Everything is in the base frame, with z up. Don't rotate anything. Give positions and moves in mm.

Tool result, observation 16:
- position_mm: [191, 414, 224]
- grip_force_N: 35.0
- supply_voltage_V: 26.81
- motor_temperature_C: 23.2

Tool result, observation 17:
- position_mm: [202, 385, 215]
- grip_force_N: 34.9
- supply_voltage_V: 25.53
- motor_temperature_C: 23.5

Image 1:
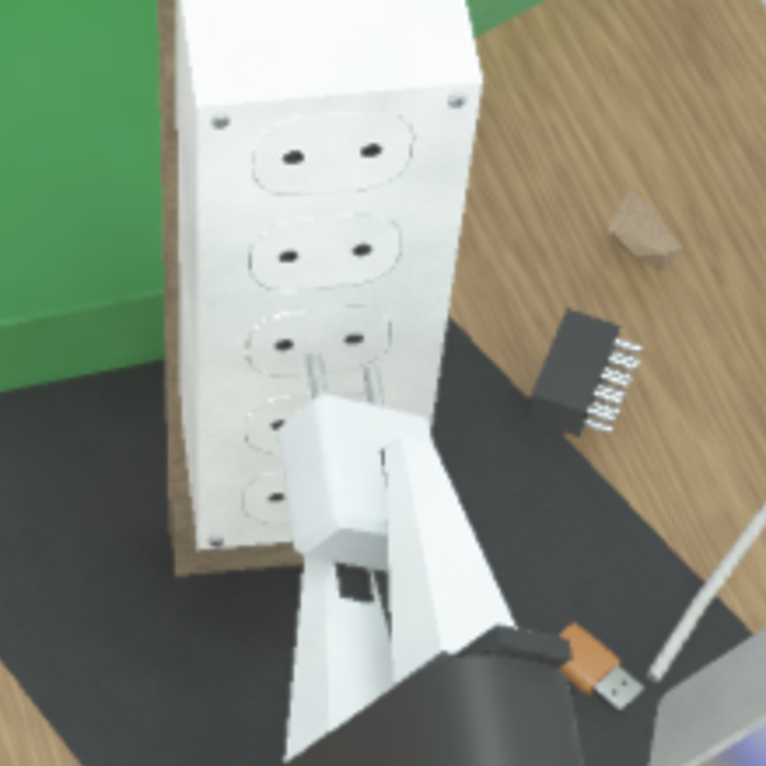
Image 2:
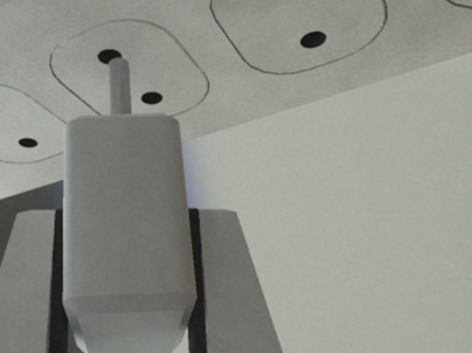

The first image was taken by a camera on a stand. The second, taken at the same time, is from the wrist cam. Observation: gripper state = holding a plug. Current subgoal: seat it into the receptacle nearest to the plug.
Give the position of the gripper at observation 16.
[191, 414, 224]
